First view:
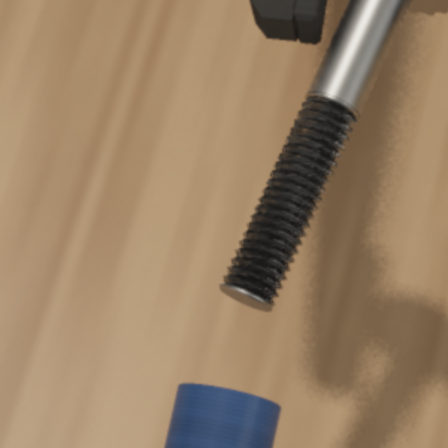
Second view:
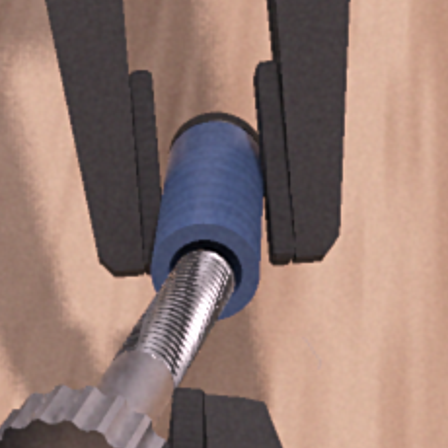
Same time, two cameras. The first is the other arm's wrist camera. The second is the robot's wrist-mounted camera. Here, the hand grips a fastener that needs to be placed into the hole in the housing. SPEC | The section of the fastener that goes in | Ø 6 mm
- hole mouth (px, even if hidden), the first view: [229, 396]
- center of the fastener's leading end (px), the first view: [245, 300]
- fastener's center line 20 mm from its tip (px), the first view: [326, 120]
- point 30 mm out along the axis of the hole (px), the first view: [290, 116]
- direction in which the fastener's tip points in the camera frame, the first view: [-0.41, 0.91, -0.10]
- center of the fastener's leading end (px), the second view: [204, 278]
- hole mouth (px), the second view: [205, 273]
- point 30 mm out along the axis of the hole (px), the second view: [189, 430]
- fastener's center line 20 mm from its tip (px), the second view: [144, 374]
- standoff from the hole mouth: 9.2 mm
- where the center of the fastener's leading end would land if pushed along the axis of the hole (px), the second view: [208, 236]
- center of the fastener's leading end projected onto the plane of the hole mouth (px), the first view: [225, 390]

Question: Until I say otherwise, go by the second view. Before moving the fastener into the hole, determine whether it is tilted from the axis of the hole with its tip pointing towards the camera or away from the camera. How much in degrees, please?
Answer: 1° away

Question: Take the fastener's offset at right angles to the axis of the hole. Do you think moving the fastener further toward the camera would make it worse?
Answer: Yes

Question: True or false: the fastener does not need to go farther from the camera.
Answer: False

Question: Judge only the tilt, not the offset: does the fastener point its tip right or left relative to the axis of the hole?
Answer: right

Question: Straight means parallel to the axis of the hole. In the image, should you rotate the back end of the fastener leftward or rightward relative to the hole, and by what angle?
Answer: Rightward, 12°

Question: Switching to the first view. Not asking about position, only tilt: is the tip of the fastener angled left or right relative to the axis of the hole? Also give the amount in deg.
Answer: 12° left

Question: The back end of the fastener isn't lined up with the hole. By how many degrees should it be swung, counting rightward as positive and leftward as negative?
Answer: -12°
